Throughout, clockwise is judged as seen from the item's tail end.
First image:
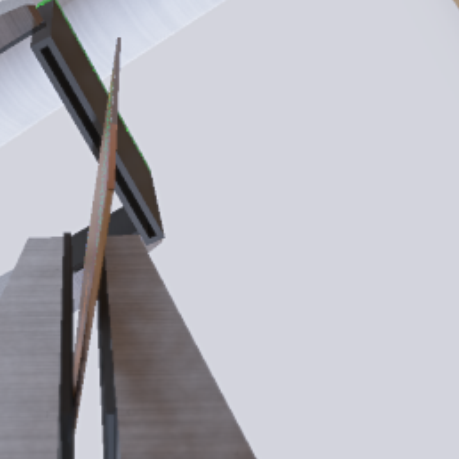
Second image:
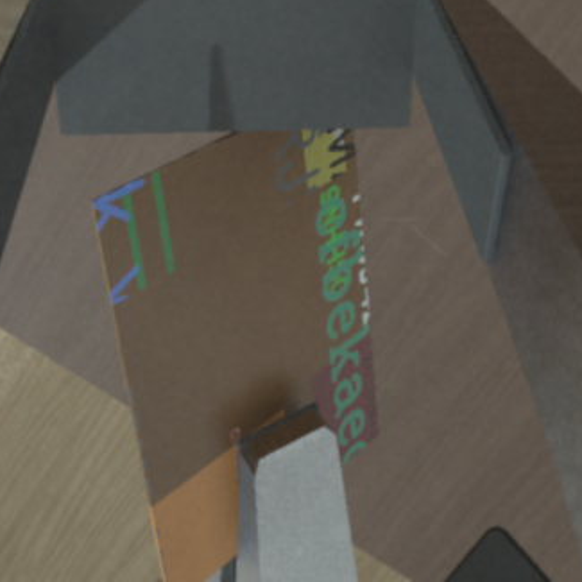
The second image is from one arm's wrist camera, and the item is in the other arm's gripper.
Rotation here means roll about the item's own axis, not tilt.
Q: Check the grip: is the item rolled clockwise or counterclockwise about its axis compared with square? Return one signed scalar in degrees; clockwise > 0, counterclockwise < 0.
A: 9
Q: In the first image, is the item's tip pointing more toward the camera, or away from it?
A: away
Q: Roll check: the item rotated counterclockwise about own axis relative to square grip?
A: no
